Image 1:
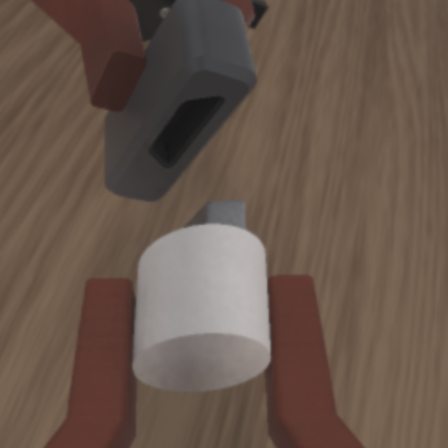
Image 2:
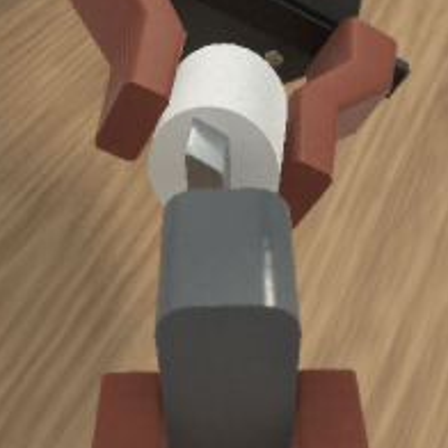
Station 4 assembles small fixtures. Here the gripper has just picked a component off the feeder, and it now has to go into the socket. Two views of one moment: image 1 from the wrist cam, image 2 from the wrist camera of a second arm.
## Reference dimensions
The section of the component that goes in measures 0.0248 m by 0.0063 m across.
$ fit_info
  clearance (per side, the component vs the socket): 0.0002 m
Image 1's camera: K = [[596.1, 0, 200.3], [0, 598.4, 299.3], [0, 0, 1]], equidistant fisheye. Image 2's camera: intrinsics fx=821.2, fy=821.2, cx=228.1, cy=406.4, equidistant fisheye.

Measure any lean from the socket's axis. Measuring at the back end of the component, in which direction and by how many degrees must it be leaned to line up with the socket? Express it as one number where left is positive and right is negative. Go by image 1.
-5°

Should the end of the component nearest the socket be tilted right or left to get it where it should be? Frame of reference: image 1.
left

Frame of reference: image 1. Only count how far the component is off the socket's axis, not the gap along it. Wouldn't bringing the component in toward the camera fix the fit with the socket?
Yes

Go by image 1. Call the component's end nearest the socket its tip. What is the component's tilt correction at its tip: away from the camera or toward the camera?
The tip needs 5° toward the camera.

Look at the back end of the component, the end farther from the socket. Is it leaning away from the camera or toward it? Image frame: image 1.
Toward it

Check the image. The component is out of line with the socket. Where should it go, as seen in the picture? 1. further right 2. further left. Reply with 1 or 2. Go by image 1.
2
